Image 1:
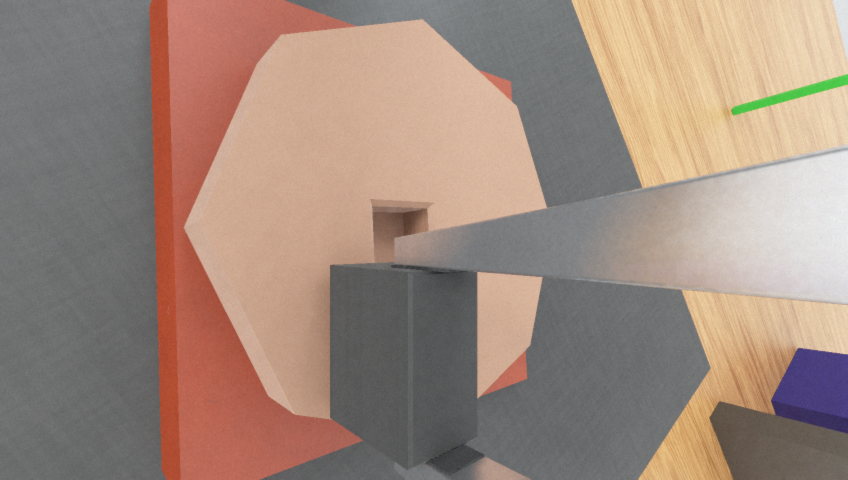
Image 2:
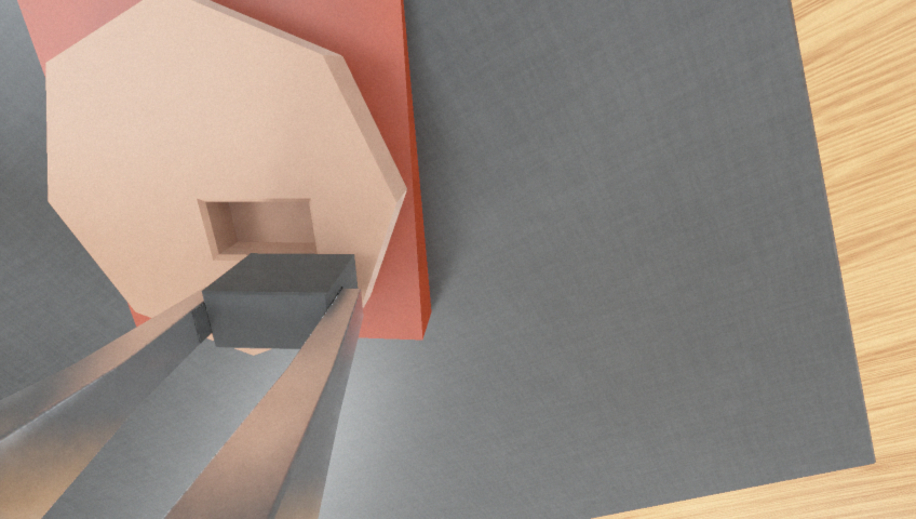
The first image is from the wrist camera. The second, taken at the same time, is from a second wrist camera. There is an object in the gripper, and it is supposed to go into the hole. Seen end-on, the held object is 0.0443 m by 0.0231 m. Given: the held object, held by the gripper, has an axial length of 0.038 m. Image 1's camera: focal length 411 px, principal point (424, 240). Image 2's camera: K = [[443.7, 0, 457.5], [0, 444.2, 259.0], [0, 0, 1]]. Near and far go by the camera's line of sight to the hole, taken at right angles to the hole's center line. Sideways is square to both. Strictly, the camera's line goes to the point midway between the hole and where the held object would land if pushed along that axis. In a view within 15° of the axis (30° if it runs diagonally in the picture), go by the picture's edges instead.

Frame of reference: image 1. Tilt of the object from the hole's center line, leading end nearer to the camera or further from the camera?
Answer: Nearer

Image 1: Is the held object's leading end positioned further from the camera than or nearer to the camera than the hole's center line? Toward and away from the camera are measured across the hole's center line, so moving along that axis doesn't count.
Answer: Nearer
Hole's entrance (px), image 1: (407, 271)
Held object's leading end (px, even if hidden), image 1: (362, 334)
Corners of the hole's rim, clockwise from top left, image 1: (375, 205), (431, 207), (436, 331), (381, 343)
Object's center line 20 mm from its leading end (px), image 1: (402, 347)
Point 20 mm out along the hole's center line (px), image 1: (446, 271)
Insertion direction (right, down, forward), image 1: [-0.63, 0.05, 0.77]
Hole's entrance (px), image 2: (259, 230)
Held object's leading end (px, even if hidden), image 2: (306, 278)
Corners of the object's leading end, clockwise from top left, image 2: (253, 254), (353, 255), (357, 300), (262, 299)
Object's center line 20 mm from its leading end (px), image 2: (288, 299)
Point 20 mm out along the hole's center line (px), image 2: (233, 248)
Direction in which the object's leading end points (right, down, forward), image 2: [0.04, -0.38, 0.93]
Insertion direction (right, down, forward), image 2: [0.09, -0.40, 0.91]
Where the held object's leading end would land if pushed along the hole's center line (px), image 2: (309, 275)
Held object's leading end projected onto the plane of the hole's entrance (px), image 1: (358, 333)

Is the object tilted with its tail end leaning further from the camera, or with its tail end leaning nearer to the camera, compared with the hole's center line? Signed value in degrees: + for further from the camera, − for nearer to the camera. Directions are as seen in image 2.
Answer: -3

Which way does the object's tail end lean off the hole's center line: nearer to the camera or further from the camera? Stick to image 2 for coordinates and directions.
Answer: Nearer
